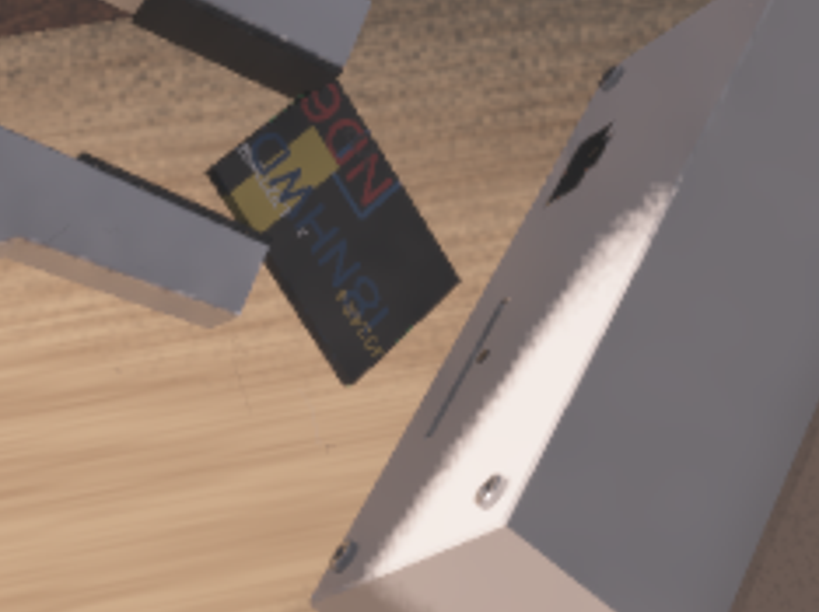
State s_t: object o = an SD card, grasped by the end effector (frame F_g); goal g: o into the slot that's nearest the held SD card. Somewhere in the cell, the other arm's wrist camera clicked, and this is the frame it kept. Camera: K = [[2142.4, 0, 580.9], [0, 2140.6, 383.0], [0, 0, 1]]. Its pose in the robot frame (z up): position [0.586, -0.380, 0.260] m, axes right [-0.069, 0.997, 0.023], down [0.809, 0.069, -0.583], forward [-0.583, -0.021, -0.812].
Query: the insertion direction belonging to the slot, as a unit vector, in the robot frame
[0.25, 0.76, -0.60]
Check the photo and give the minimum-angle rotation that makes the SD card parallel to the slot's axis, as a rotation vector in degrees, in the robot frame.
[13, 4, 11]
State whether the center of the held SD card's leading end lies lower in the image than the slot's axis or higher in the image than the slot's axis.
lower
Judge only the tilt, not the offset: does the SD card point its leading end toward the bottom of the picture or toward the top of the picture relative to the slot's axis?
down
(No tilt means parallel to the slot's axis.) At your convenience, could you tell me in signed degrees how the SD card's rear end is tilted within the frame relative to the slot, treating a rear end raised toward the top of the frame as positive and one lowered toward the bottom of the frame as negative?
+18°
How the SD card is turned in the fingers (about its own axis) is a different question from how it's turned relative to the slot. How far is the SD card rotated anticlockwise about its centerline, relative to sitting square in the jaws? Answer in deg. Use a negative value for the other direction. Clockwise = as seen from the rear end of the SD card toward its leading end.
17
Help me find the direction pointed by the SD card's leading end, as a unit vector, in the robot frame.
[0.44, 0.54, -0.72]
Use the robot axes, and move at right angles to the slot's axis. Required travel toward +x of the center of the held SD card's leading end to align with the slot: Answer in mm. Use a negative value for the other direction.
-1.4
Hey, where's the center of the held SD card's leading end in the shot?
[404, 333]
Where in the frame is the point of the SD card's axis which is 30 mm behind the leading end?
[279, 134]
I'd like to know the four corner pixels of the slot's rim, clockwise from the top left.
[500, 301], [510, 295], [432, 435], [422, 440]
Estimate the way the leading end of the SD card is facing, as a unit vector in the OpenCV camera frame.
[0.49, 0.81, 0.32]
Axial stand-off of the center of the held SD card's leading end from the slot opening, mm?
9.3 mm
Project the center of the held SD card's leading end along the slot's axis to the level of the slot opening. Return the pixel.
[458, 377]
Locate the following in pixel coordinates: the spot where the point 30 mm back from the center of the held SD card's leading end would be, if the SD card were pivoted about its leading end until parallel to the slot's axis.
[221, 184]
